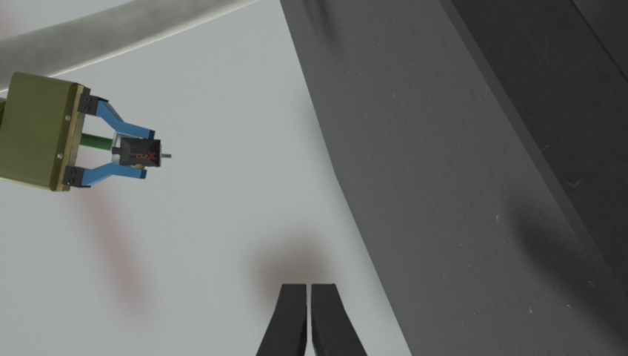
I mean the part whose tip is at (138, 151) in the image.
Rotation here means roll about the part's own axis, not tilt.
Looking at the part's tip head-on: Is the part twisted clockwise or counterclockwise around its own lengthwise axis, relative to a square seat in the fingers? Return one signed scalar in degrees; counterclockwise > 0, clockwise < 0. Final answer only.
+9
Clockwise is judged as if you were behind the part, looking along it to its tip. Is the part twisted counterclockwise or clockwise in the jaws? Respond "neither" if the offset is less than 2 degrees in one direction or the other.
clockwise
